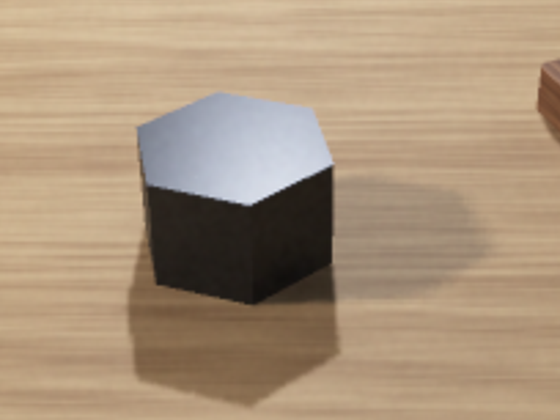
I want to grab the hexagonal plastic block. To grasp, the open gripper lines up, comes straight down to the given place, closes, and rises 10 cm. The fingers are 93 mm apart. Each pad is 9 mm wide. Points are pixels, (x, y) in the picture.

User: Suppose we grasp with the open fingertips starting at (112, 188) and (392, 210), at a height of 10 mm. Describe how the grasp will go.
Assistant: It's held firmly, and lifts cleanly.
